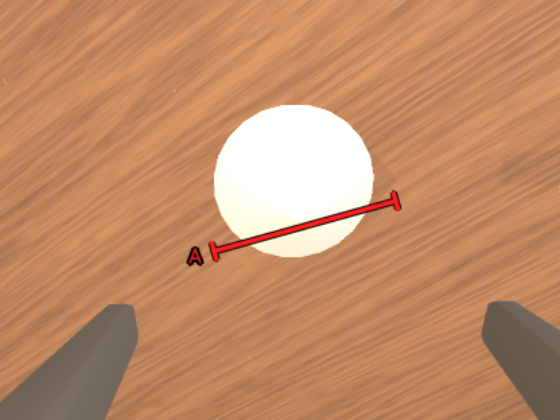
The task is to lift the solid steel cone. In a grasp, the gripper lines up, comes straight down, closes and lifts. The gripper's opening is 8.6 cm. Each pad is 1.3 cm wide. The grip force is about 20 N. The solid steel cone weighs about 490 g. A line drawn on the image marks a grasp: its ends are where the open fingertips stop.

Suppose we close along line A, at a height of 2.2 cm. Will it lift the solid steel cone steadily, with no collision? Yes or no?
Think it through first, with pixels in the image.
Open fingertips: (214, 251) and (395, 200)
Way in: clear.
The fingers overlap it by 1.0 cm from their tips.
They meet a corner or a slope.
That's too steep for friction to hold.
Answer: No
